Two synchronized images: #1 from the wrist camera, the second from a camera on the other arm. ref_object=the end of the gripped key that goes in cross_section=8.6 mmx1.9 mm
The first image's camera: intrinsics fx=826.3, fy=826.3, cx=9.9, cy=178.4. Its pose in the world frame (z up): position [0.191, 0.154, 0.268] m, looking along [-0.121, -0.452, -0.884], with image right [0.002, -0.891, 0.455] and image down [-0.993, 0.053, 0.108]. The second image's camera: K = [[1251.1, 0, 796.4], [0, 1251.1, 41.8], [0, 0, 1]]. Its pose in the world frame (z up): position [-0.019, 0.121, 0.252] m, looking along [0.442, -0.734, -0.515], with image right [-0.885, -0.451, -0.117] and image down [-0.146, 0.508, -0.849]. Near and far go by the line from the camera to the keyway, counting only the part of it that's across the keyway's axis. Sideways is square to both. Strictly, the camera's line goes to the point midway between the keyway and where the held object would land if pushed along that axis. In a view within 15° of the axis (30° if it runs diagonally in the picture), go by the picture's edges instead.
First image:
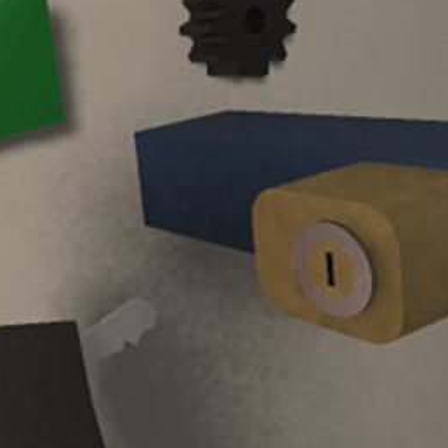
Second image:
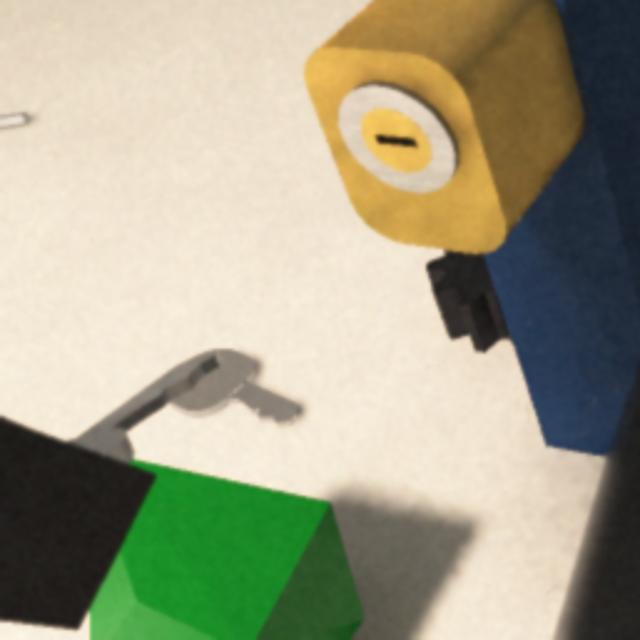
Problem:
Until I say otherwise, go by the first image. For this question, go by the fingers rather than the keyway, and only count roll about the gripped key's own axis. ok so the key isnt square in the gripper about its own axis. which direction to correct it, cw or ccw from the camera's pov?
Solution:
cw
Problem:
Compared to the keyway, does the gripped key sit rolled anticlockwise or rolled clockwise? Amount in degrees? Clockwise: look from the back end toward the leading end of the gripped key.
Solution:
18° anticlockwise
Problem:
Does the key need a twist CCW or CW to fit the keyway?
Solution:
It needs an 18° twist CW.
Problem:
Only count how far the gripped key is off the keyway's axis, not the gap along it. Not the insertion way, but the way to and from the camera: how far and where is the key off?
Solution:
3.7 mm too far from the camera
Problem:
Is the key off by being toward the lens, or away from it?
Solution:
Away from the lens, 3.7 mm.
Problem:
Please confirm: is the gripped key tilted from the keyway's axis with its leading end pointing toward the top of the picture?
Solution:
yes
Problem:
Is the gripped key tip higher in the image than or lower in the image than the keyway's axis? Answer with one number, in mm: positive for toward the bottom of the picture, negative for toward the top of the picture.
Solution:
-5.1
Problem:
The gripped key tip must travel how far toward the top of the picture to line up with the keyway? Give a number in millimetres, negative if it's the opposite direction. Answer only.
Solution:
-5.1
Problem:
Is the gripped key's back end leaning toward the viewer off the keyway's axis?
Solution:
yes
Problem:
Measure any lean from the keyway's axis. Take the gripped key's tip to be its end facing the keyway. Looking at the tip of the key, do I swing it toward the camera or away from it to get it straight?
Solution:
Toward
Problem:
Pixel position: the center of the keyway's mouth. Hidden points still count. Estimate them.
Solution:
(330, 269)
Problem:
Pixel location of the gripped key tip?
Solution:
(152, 309)
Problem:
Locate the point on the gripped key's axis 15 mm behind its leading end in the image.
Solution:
(110, 339)
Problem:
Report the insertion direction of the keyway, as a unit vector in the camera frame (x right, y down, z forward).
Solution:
[0.88, -0.22, 0.43]
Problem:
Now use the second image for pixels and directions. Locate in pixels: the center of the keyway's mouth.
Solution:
(396, 140)
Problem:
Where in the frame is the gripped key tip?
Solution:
(213, 355)
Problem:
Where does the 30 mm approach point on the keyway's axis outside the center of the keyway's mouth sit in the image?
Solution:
(294, 248)
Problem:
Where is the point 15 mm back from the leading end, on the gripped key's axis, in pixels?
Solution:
(143, 407)
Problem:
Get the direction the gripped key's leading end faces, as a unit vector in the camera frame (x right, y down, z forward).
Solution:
[0.23, -0.26, 0.94]
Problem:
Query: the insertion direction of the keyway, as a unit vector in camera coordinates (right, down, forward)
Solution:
[0.30, -0.52, 0.80]
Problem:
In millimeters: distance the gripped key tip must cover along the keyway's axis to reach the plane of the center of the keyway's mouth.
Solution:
49.2 mm
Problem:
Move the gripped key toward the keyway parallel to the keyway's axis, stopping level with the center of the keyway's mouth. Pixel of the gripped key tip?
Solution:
(391, 163)
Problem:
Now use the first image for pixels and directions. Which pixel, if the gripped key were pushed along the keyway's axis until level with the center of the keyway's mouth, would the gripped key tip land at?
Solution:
(311, 253)
